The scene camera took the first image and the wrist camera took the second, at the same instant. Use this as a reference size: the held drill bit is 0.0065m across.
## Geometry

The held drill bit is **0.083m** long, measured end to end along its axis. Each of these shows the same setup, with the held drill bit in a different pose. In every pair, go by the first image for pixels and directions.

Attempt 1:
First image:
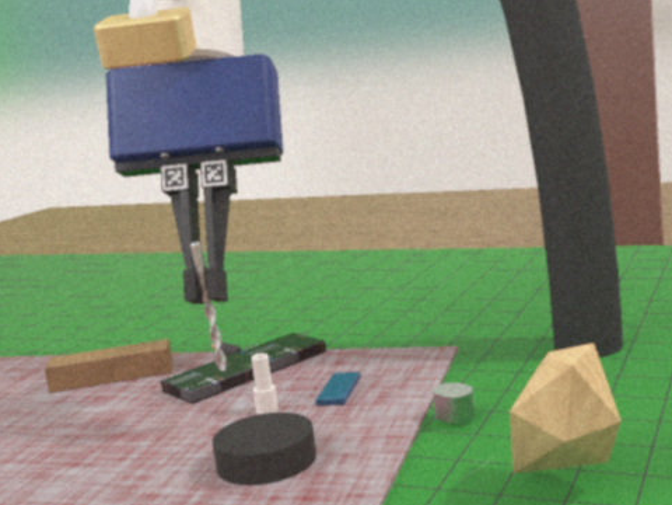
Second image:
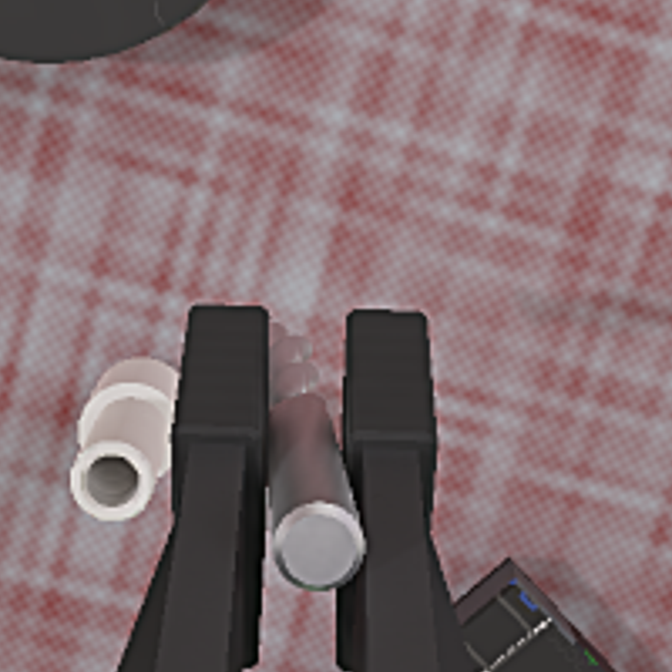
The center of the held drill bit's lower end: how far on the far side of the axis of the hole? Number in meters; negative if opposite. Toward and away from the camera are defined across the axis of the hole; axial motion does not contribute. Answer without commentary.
-0.0133
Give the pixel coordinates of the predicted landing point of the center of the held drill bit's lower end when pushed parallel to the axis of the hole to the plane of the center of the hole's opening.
(222, 369)

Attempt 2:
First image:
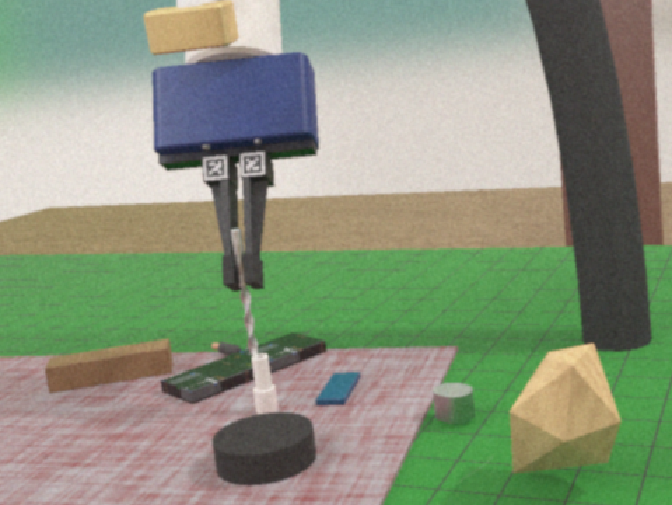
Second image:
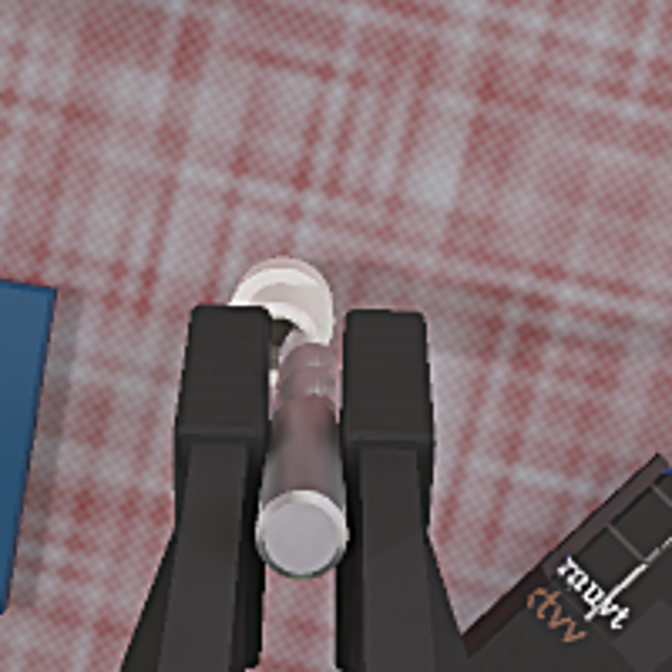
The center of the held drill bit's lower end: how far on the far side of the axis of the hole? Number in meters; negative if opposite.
0.0015
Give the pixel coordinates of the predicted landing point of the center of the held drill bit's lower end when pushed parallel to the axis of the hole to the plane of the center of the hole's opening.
(254, 356)

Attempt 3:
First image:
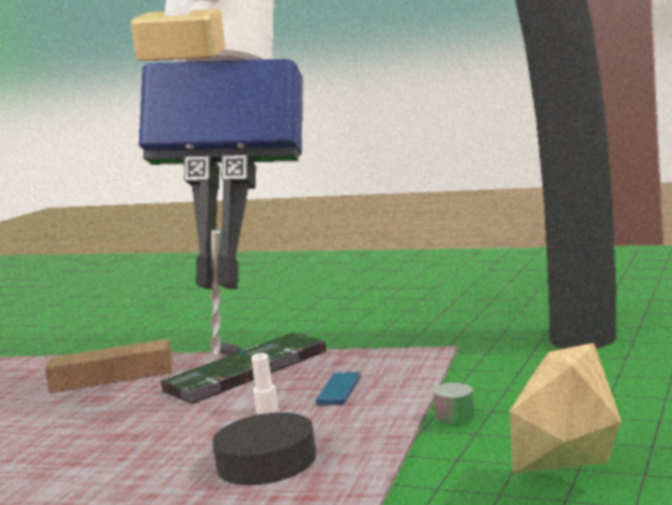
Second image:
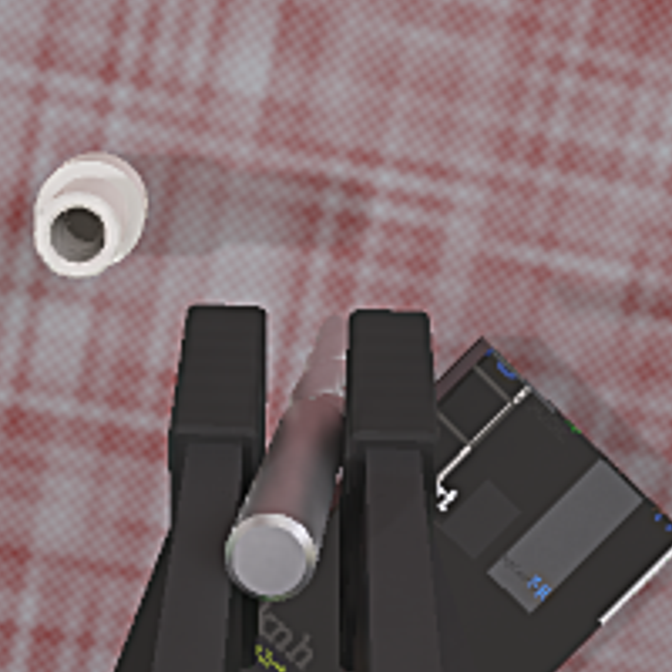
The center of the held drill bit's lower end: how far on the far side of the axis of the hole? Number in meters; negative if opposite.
0.0202
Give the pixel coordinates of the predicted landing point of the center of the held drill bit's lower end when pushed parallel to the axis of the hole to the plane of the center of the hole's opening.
(215, 354)

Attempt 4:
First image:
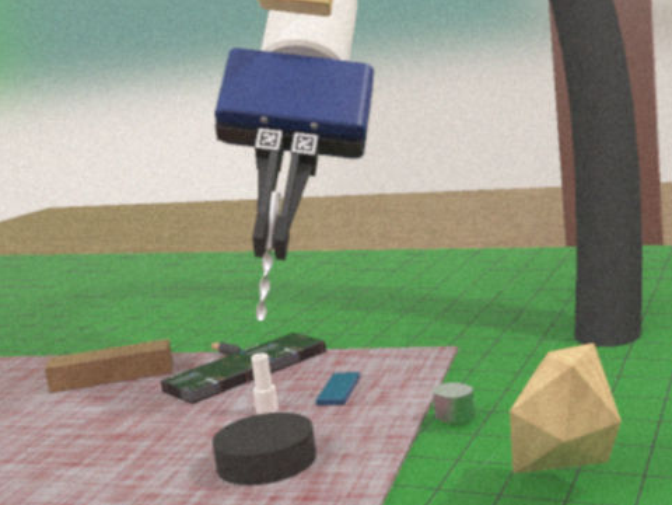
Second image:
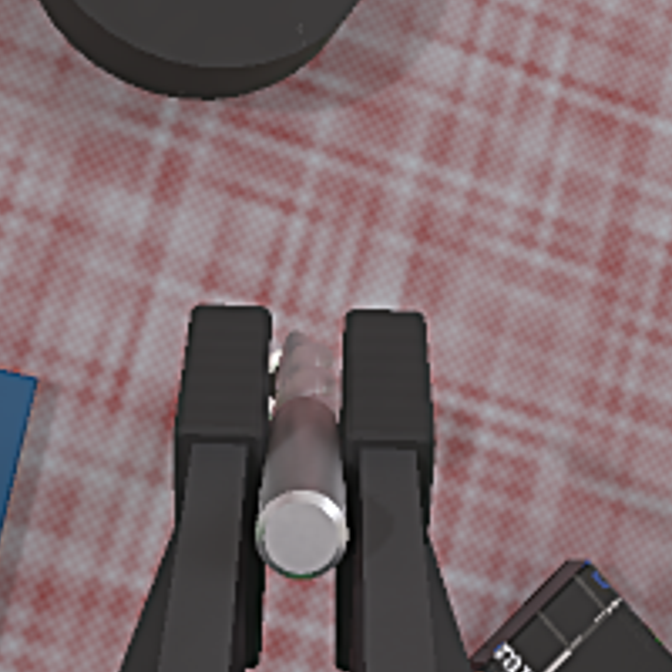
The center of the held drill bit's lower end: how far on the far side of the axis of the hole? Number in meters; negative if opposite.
-0.0016
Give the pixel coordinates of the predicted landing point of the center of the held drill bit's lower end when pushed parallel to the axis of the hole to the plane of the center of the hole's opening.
(265, 356)

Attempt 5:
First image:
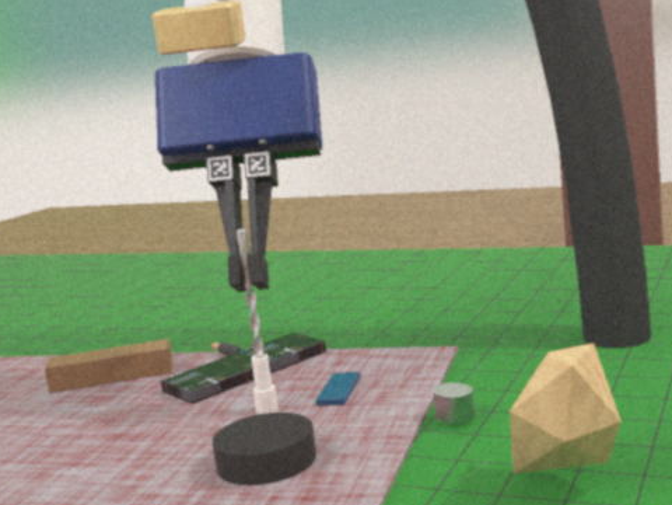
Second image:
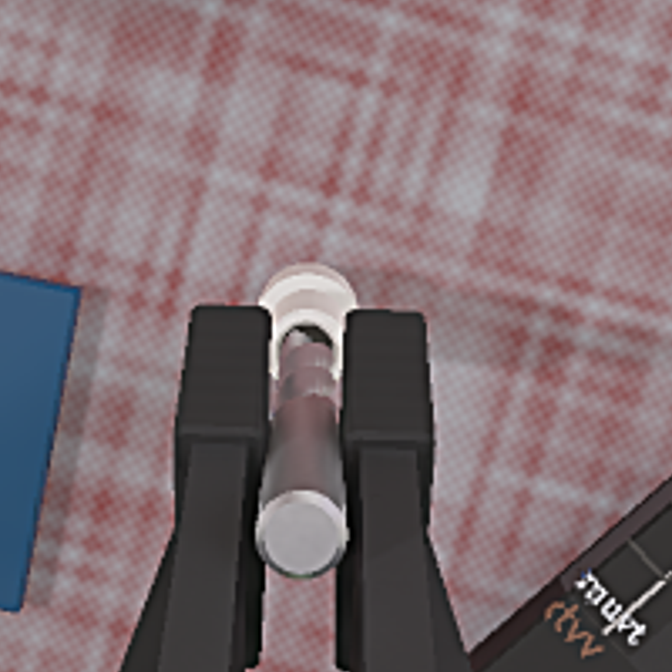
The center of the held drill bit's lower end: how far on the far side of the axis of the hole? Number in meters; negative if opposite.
0.0000
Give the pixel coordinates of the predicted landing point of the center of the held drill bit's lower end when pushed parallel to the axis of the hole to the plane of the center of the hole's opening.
(259, 356)

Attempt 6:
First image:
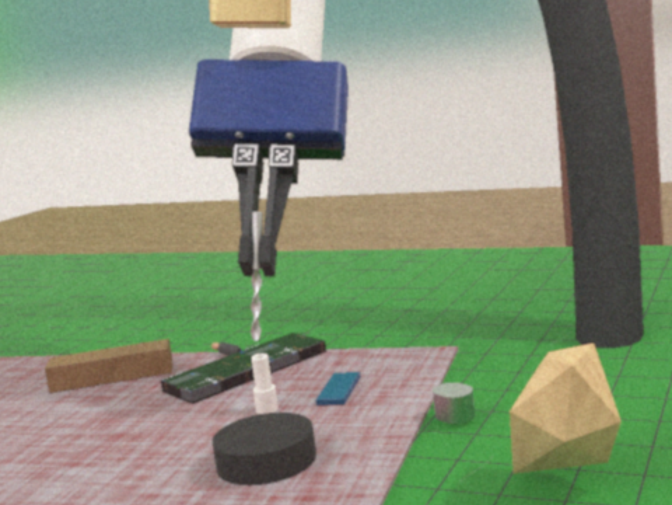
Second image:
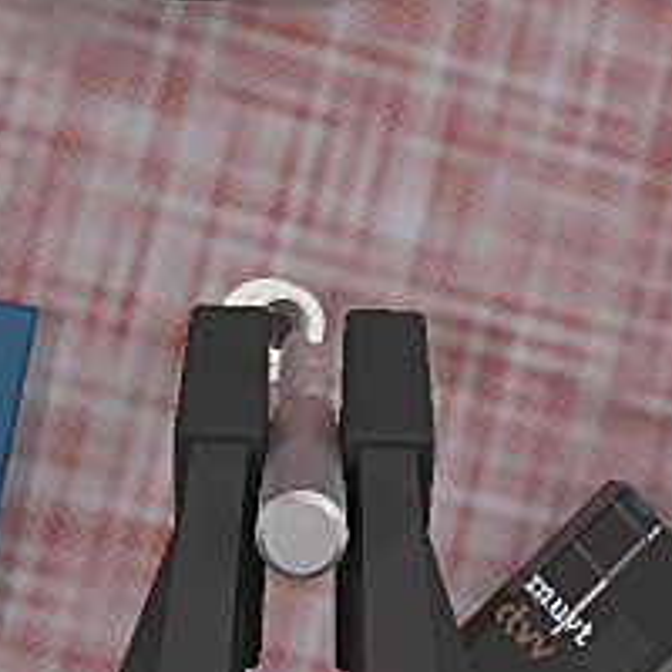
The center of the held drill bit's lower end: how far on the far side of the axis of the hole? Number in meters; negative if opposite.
0.0041
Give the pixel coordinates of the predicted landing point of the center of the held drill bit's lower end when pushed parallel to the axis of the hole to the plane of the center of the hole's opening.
(257, 354)
